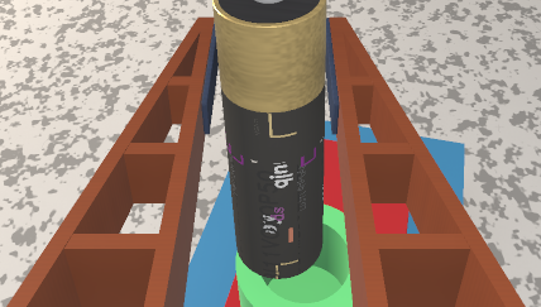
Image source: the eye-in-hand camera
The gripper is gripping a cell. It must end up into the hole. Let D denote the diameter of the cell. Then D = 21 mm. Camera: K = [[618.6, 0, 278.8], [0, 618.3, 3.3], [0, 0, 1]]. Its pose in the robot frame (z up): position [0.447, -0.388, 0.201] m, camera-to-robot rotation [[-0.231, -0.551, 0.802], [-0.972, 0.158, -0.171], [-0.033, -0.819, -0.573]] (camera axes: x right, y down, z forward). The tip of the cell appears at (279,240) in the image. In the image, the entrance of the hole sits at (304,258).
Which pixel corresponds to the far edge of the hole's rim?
(302,219)

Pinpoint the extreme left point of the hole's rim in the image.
(258,260)

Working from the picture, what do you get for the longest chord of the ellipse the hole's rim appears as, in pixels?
92

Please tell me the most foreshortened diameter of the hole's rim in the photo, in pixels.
83

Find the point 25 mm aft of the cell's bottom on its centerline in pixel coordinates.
(276,168)

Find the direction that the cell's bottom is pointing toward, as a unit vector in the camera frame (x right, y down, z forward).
[0.03, 0.85, 0.53]

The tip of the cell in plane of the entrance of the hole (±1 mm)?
No

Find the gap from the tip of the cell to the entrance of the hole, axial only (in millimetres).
9.3

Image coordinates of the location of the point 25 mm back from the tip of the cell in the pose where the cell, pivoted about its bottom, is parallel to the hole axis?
(275,172)

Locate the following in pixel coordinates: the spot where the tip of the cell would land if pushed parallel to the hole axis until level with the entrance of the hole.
(280,263)

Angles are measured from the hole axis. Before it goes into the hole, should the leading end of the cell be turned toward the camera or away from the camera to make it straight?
away

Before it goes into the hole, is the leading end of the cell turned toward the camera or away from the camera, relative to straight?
toward

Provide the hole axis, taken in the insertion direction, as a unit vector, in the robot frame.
[0.00, 0.00, -1.00]

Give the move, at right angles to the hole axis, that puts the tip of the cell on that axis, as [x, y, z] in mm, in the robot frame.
[-0.4, -6.0, 0.0]

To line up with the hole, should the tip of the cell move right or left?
Right

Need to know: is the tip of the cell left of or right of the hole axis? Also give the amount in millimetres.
6.0 mm left

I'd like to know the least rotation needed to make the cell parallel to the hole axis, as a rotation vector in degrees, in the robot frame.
[-1, -3, 0]

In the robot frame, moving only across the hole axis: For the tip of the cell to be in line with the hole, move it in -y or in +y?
-y

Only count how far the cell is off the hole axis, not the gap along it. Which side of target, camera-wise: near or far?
Near.

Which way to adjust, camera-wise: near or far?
Far.

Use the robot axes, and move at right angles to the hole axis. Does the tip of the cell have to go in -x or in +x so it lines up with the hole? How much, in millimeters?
0.4 mm -x
